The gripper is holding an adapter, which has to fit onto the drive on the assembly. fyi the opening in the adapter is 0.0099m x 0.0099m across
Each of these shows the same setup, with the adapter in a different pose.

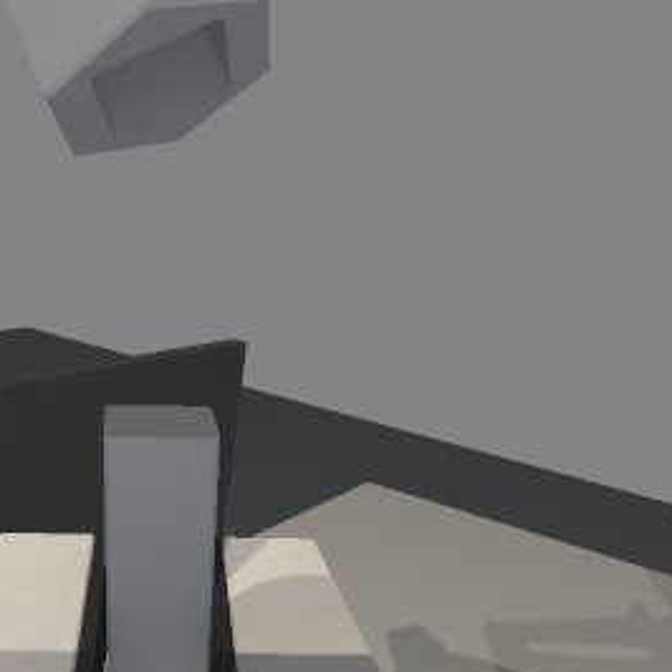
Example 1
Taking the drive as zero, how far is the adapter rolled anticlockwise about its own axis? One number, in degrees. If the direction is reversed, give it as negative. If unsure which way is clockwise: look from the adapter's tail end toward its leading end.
-4
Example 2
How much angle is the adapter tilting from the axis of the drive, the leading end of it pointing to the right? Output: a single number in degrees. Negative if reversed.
22
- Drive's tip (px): (160, 420)
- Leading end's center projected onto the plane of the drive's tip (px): (160, 421)

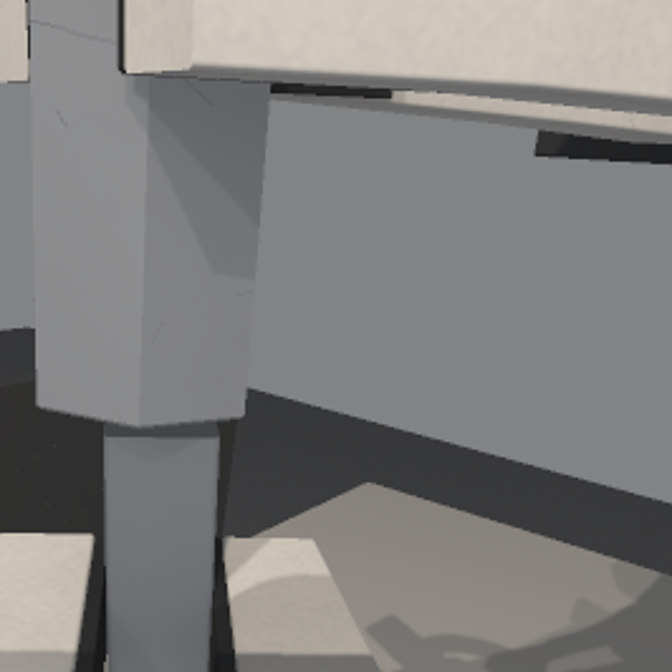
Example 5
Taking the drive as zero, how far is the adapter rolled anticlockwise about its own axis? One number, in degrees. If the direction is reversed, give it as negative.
-3
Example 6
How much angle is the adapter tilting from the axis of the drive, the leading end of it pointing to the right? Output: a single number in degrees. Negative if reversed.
-1
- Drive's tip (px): (160, 420)
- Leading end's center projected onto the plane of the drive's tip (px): (142, 420)

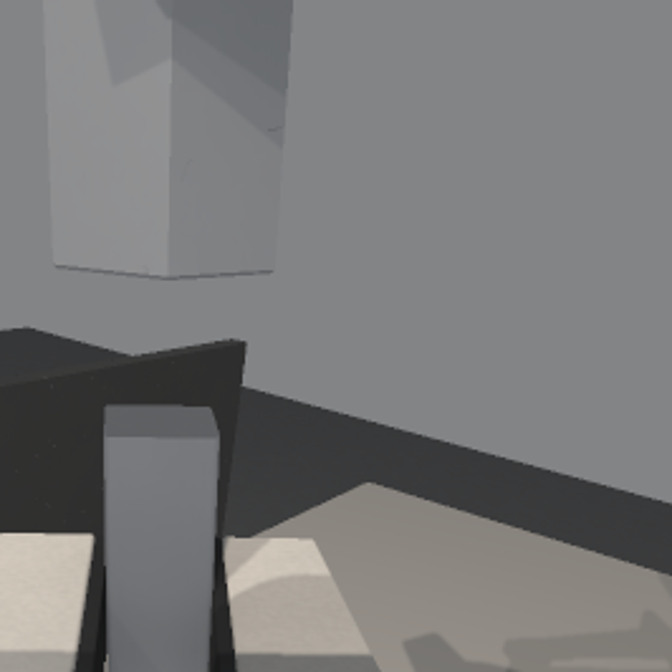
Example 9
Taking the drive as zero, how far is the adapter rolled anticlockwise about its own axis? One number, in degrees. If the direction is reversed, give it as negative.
0
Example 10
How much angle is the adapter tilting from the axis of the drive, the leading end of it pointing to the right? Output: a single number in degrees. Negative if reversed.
0
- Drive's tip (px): (160, 420)
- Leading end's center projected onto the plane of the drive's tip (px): (160, 420)

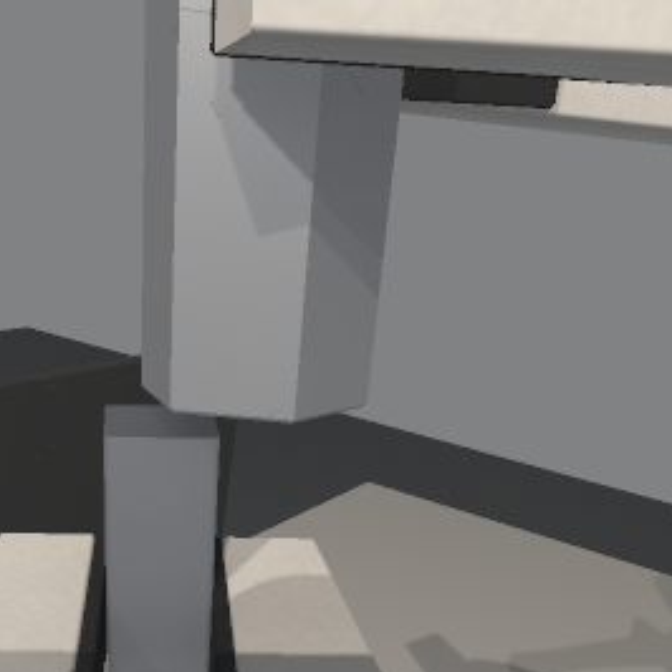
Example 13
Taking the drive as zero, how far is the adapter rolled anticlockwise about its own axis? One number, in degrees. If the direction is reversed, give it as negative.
12
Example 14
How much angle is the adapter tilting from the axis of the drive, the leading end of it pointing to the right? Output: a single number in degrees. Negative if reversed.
0
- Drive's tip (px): (160, 420)
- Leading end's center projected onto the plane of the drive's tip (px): (249, 427)

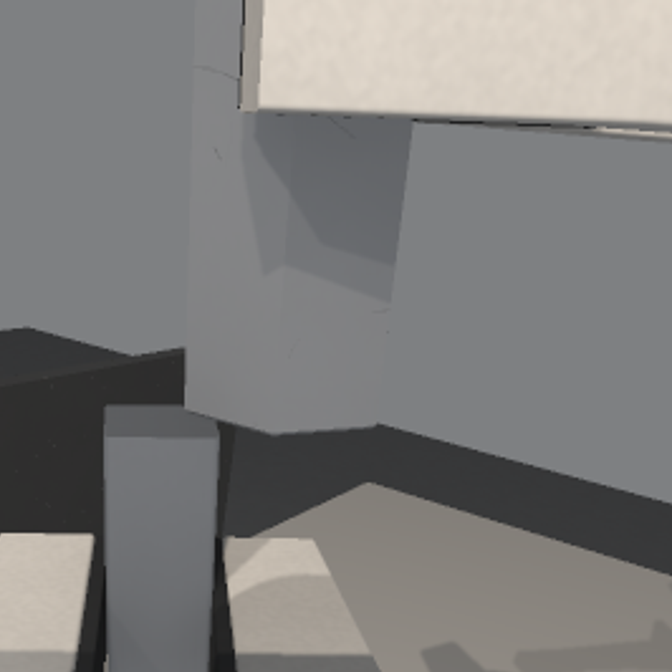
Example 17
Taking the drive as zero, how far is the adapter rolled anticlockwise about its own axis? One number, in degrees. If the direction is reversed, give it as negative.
-15
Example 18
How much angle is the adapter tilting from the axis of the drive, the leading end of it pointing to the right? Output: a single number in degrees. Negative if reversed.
0
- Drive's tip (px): (160, 420)
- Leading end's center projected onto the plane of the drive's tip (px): (283, 408)

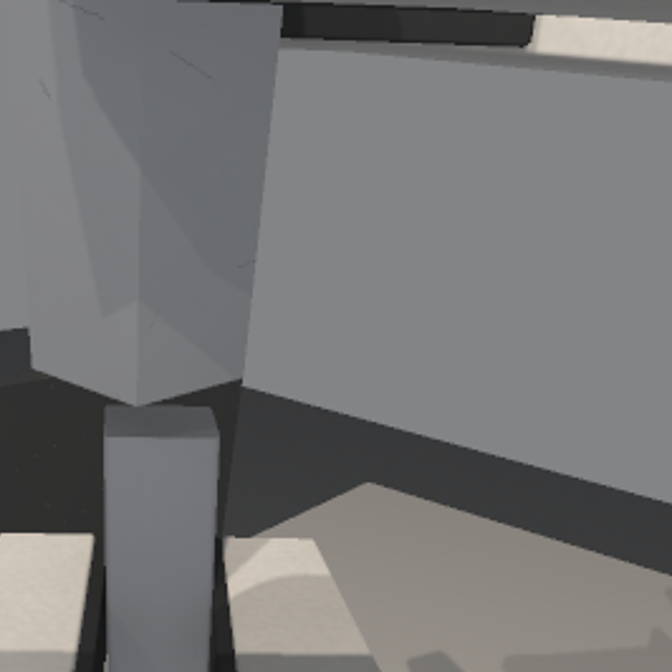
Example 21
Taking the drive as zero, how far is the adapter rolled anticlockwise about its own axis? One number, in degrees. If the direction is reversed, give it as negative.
-2
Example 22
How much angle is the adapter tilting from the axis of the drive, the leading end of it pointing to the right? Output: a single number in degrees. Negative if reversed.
-1
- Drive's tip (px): (160, 420)
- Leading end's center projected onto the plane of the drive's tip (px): (139, 420)

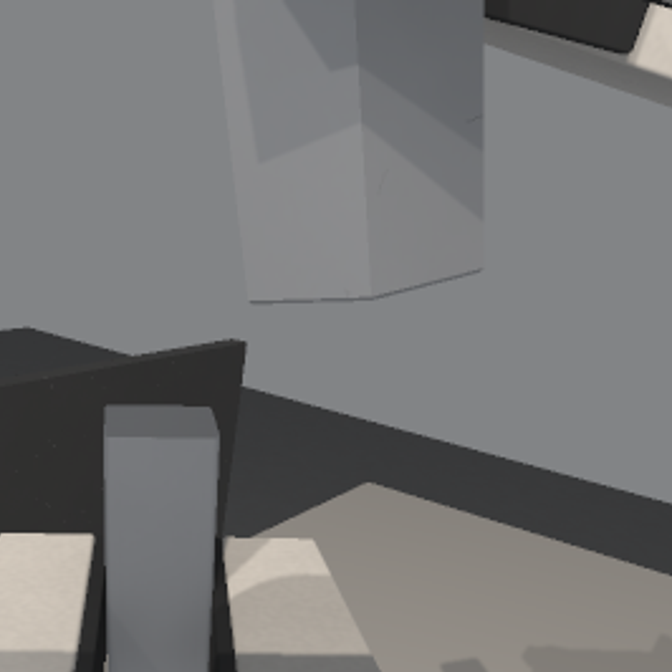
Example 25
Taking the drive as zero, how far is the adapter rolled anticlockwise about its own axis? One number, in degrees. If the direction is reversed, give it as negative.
-8
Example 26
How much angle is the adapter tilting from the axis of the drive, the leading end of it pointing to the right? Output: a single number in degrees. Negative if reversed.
10
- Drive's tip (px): (160, 420)
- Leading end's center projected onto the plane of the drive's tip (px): (340, 441)

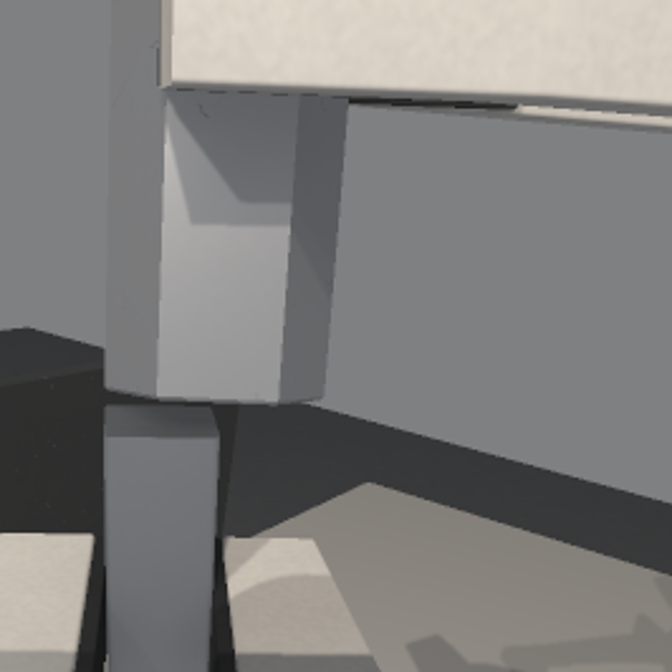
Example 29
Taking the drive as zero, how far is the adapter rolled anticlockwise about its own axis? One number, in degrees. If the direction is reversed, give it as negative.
26
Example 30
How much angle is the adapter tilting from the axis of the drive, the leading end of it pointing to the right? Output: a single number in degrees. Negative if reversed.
-1
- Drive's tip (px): (160, 420)
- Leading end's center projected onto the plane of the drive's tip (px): (213, 414)
